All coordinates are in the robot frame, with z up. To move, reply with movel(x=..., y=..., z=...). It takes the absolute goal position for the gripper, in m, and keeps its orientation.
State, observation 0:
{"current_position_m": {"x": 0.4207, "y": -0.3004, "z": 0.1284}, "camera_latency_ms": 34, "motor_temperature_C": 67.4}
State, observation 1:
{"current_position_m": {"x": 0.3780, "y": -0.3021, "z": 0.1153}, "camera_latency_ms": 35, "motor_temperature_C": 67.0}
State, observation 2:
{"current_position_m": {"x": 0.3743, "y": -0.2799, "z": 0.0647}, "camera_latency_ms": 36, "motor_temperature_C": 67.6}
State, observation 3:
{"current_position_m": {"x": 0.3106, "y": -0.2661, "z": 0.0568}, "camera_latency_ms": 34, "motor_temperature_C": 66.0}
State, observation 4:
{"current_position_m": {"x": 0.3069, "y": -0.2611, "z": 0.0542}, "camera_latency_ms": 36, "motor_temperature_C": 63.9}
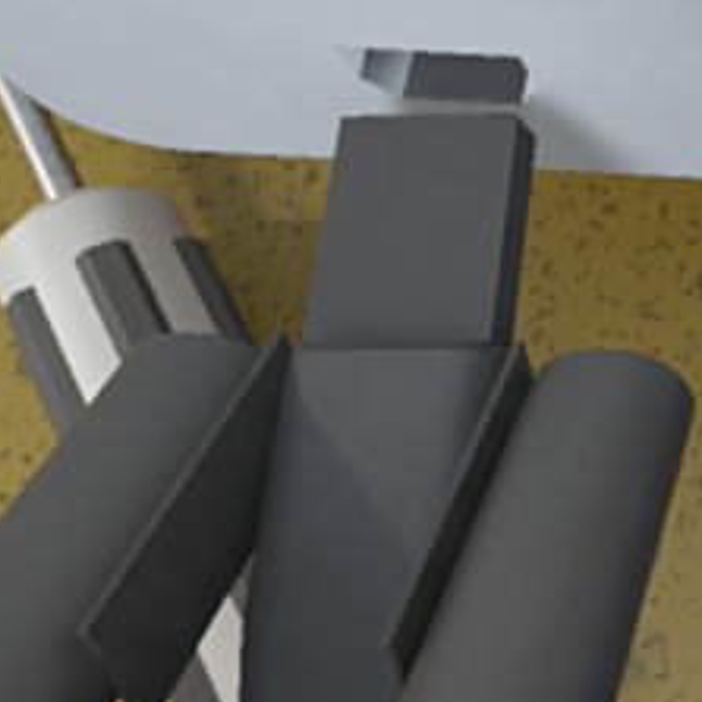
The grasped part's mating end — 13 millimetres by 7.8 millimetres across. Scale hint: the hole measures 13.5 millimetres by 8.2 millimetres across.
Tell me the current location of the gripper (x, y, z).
{"x": 0.3069, "y": -0.2611, "z": 0.0542}
